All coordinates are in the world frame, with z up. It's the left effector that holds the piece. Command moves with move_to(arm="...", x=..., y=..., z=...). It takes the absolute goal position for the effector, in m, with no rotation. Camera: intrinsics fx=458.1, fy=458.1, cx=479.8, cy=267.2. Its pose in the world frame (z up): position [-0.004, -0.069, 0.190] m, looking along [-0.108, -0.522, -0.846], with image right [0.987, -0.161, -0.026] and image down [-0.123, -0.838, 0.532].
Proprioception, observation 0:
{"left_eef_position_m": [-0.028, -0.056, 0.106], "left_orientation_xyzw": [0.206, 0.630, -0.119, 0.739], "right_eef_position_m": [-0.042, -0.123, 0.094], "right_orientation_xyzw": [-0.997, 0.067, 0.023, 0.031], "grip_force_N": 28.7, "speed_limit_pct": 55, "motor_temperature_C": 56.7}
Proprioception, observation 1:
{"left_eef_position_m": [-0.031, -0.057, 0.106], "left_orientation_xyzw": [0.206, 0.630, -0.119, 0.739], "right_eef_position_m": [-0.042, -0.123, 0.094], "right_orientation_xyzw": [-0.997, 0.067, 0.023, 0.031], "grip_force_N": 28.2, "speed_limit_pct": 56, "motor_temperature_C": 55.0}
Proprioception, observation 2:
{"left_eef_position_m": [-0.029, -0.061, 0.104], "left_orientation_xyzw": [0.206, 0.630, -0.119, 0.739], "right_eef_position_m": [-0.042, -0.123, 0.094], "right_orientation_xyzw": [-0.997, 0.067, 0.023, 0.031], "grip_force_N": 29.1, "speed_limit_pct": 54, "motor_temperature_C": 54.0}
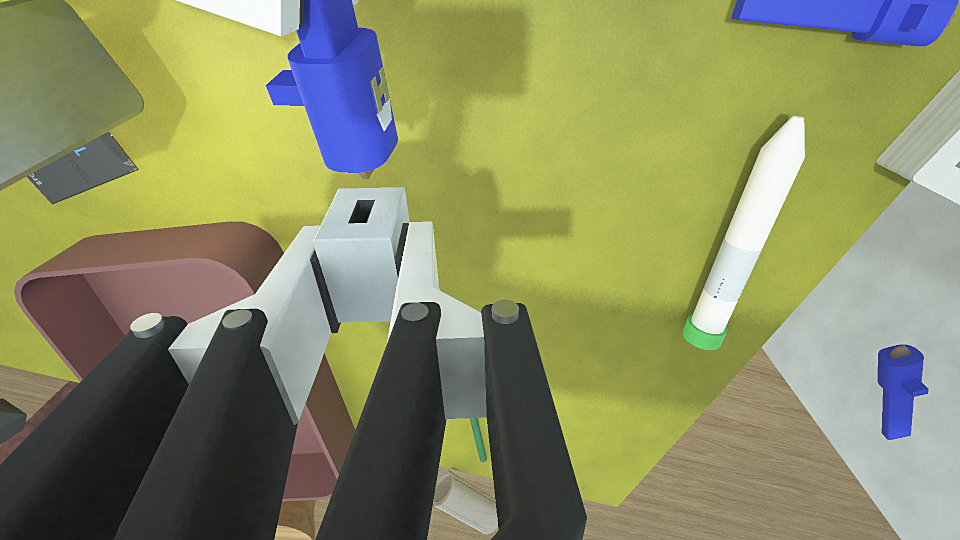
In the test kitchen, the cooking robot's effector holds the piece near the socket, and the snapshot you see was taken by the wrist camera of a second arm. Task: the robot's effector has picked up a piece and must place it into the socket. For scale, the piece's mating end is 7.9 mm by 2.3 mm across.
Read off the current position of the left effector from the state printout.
[-0.029, -0.061, 0.104]

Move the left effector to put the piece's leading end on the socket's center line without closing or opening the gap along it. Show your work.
Now at [-0.029, -0.061, 0.104]
Move by [-0.002, 0.000, 0.005]
x: -0.029 - 0.002 = -0.031
y: -0.061 + 0.000 = -0.061
z: 0.104 + 0.005 = 0.109
Answer: move_to(arm="left", x=-0.031, y=-0.061, z=0.109)

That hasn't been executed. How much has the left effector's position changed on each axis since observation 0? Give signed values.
[-0.001, -0.005, -0.002]
